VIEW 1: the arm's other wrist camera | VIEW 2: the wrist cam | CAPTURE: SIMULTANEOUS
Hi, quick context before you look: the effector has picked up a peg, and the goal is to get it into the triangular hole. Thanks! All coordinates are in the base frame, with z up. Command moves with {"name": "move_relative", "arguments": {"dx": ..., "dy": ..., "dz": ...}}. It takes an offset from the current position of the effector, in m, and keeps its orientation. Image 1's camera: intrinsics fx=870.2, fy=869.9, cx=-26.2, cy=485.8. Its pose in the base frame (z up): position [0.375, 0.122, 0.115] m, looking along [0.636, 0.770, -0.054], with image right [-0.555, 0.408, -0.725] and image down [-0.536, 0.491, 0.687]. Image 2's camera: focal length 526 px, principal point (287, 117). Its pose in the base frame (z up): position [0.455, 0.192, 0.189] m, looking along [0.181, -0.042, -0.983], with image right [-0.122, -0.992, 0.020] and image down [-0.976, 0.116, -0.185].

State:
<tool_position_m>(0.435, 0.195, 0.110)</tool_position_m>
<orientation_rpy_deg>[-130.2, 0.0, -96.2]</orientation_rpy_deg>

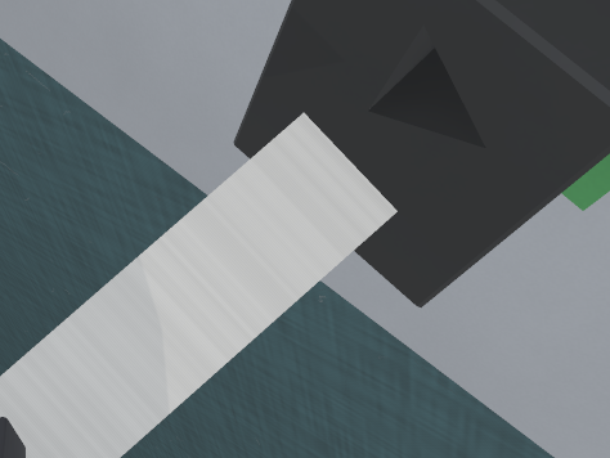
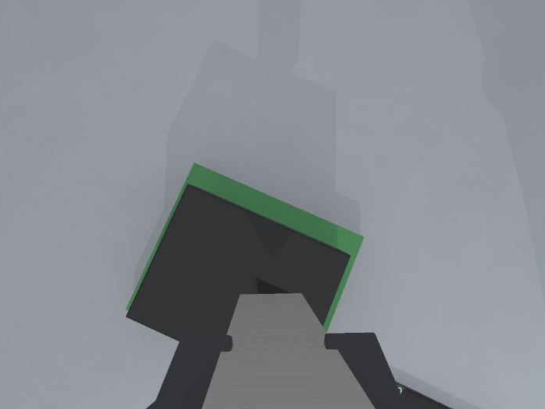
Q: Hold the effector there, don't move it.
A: {"name": "move_relative", "arguments": {"dx": 0.000, "dy": 0.000, "dz": 0.000}}
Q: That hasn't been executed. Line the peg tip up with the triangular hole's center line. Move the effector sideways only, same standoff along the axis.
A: {"name": "move_relative", "arguments": {"dx": 0.000, "dy": 0.000, "dz": 0.000}}
